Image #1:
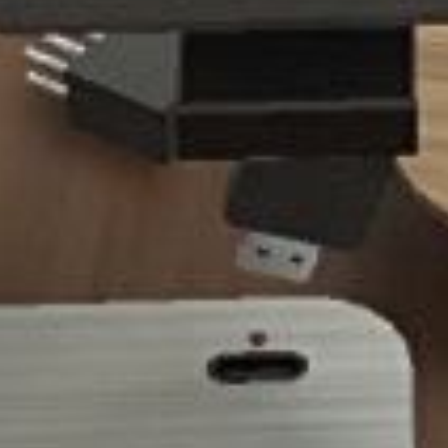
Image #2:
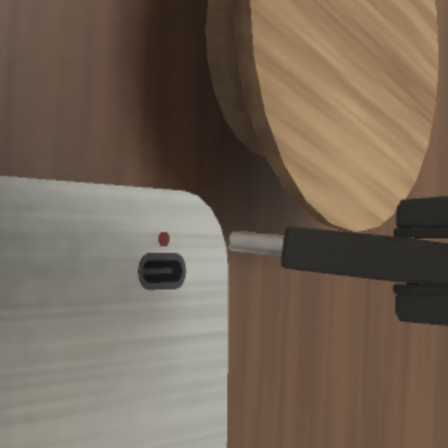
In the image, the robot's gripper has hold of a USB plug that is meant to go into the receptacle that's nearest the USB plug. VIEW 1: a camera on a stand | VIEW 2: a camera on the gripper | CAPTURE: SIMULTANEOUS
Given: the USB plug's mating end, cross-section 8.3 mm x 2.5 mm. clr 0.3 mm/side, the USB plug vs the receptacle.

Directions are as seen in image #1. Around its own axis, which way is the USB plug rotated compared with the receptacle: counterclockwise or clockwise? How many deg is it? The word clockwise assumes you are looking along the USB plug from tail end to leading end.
0.2° clockwise
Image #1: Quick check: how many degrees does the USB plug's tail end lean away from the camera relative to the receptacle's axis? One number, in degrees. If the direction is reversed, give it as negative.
-7.9
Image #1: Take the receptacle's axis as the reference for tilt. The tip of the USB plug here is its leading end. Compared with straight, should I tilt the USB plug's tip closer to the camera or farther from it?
Closer to the camera.
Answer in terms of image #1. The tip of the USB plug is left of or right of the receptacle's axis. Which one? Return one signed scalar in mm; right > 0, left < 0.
2
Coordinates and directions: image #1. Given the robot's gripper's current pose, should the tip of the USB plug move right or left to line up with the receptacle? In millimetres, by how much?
2 mm left
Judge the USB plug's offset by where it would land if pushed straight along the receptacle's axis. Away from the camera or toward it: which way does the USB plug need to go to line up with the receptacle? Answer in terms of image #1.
toward
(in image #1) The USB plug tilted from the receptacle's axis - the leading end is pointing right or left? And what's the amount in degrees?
18.6° left
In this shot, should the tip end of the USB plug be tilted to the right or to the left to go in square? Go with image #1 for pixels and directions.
It should be tilted to the right.
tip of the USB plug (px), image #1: [270, 268]
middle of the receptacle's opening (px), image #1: [257, 367]
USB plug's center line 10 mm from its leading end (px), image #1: [298, 203]
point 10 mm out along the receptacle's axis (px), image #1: [252, 294]
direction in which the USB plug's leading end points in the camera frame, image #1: [-0.28, 0.60, 0.75]
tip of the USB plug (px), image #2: [235, 240]
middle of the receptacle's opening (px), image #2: [162, 271]
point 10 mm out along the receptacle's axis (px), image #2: [227, 272]
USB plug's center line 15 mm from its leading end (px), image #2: [361, 254]
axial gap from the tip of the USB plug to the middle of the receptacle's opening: 10 mm
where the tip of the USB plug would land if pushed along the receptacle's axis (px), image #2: [170, 241]
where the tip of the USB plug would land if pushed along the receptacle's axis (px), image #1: [275, 341]
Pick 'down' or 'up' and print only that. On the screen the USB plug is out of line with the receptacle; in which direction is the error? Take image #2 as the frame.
up
